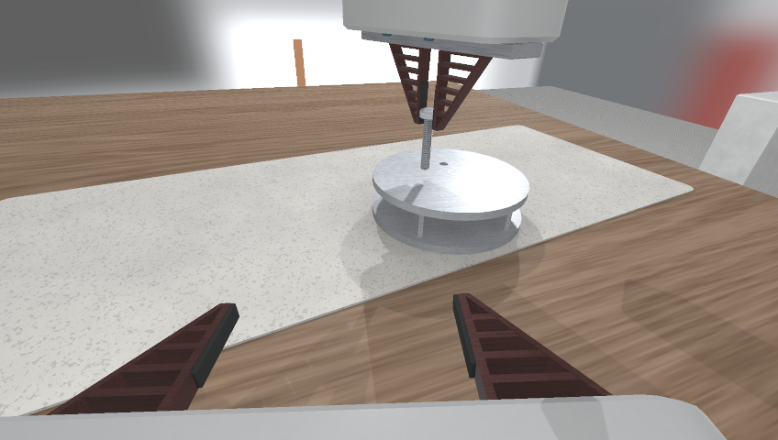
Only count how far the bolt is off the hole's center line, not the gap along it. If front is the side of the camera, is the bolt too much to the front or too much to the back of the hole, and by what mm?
Too much to the front, 27.5 mm.
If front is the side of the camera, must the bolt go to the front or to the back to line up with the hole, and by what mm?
To the back, 27.5 mm.
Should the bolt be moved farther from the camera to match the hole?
Yes
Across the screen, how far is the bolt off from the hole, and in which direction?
12.6 mm to the left
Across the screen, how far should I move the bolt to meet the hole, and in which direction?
12.6 mm to the right
